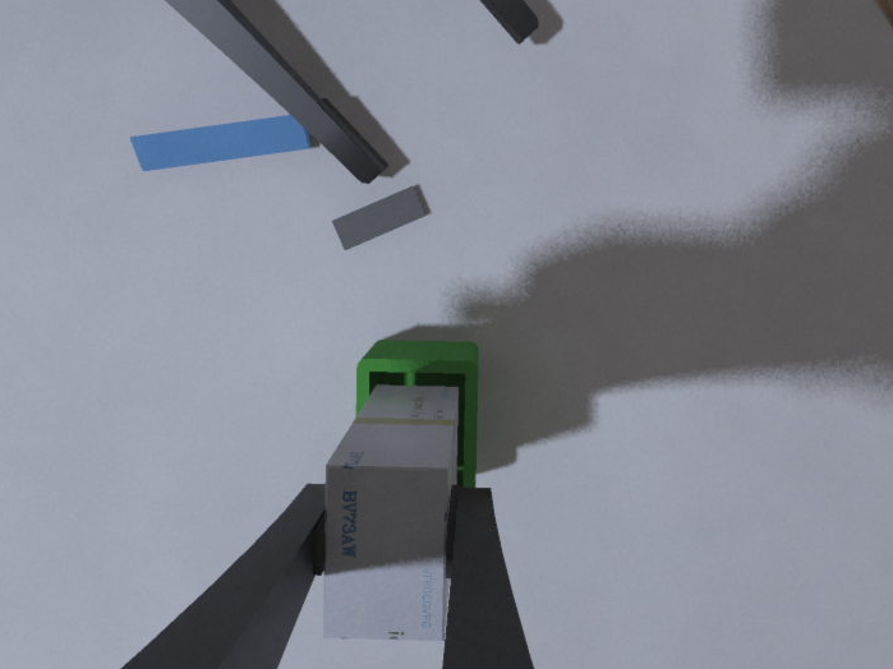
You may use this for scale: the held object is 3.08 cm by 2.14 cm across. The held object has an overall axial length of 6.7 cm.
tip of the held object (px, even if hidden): [416, 443]
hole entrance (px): [416, 437]
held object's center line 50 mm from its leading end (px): [395, 517]
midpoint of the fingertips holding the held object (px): [399, 501]
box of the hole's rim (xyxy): [367, 371, 465, 504]
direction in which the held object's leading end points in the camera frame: [0.00, -0.03, 1.00]
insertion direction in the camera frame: [0.00, -0.03, 1.00]
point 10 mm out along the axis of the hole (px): [412, 449]
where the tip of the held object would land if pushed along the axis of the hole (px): [416, 443]
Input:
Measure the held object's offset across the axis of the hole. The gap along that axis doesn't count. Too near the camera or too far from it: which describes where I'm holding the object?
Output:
Too far from it.
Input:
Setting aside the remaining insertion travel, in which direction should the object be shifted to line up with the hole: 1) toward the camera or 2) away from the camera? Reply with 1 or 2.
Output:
1
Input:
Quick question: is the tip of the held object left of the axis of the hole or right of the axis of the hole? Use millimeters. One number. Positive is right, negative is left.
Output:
0.5
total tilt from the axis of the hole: 0 degrees
